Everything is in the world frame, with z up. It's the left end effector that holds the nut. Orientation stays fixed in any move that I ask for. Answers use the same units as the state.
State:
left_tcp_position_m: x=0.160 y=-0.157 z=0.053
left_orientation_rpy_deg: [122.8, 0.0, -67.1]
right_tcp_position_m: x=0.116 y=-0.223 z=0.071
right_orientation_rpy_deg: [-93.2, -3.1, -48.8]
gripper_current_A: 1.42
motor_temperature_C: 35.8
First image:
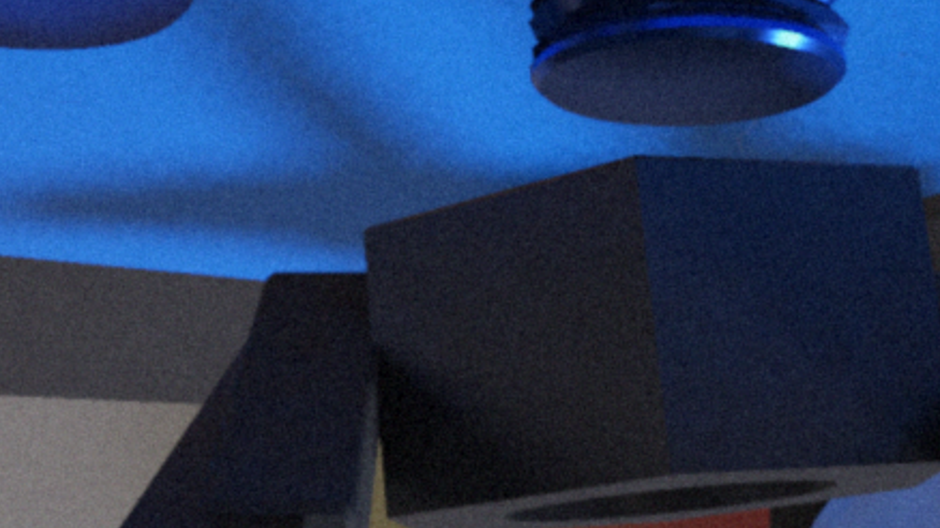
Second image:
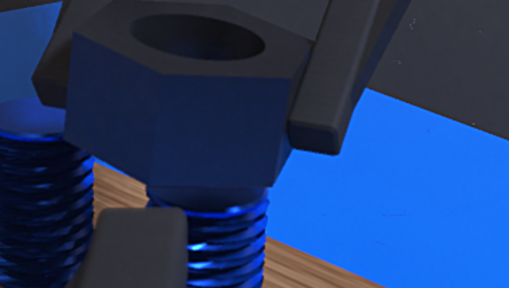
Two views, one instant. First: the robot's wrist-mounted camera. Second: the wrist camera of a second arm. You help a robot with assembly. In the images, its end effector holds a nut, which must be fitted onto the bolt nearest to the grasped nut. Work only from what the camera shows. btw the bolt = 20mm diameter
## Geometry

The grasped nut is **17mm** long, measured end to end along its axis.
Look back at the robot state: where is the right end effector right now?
x=0.116 y=-0.223 z=0.071

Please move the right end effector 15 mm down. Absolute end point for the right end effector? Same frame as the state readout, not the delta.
x=0.116 y=-0.223 z=0.056

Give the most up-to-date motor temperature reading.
35.8 C

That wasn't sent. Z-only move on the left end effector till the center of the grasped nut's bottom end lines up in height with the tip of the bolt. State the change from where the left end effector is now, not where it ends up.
x=0.000 y=0.000 z=-0.008
